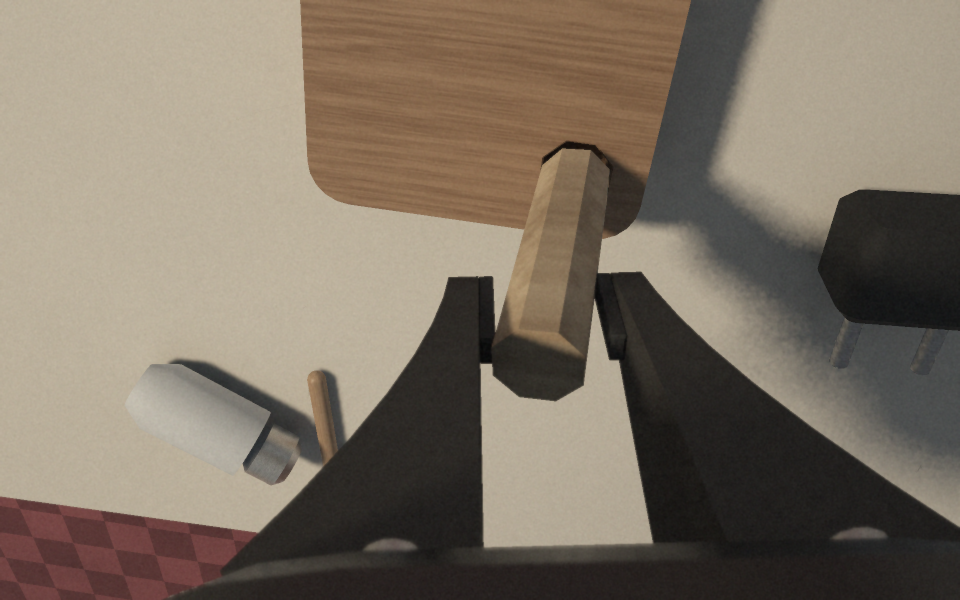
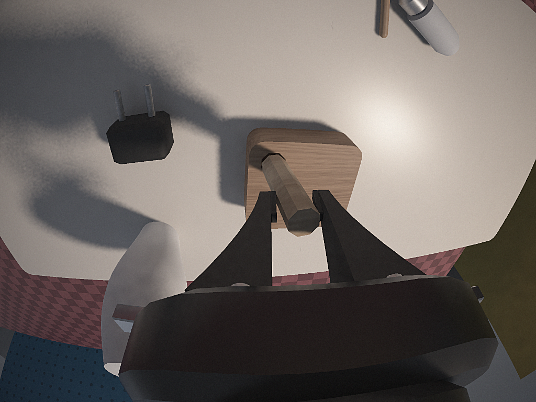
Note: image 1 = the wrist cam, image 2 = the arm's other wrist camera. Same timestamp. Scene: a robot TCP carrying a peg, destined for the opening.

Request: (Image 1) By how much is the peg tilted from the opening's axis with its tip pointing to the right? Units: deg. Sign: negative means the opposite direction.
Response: 4

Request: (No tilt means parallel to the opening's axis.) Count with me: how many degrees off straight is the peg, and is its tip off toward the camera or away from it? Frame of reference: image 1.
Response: 4 degrees, toward the camera.

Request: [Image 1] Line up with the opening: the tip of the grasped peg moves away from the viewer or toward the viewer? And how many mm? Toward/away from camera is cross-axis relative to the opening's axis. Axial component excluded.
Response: 0 mm
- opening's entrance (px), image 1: (575, 175)
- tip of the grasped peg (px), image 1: (575, 179)
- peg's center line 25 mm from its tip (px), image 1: (561, 248)
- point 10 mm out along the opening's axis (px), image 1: (574, 197)
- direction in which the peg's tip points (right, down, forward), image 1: [0.20, -0.61, 0.77]
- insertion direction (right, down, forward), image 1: [0.13, -0.56, 0.82]
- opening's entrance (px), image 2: (273, 163)
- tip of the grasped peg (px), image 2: (273, 165)
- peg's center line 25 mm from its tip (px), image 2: (284, 186)
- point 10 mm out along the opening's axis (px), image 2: (275, 172)
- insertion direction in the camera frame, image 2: [-0.14, -0.59, 0.80]
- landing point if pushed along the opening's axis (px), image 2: (273, 164)
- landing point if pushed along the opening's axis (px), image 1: (575, 175)
